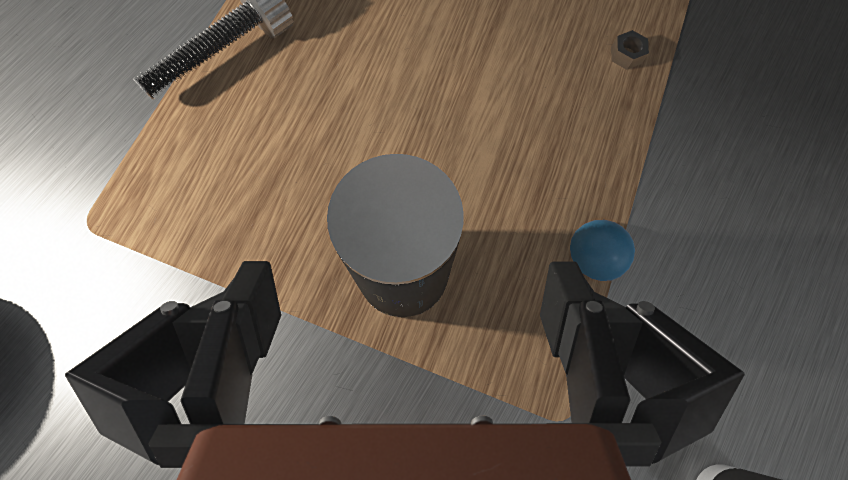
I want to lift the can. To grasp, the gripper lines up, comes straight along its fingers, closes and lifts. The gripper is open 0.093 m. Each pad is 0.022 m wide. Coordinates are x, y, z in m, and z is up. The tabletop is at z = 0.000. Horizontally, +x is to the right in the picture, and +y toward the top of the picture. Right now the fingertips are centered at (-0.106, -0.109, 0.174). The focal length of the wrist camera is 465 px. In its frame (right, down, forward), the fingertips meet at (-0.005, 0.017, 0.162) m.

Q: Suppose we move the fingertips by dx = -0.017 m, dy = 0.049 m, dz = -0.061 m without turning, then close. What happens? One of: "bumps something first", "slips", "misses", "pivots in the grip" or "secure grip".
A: secure grip

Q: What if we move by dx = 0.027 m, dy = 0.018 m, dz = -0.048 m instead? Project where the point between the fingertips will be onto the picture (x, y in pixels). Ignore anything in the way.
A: (472, 270)

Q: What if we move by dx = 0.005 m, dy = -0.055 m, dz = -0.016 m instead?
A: (425, 455)

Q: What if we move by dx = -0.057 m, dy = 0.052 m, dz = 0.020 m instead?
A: (241, 126)

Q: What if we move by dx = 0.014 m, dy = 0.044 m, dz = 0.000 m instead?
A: (449, 174)

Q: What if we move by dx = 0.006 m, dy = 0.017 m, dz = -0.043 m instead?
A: (425, 271)

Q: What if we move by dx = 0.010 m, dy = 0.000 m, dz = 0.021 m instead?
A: (443, 276)

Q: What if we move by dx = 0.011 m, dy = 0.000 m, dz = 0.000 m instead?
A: (441, 289)
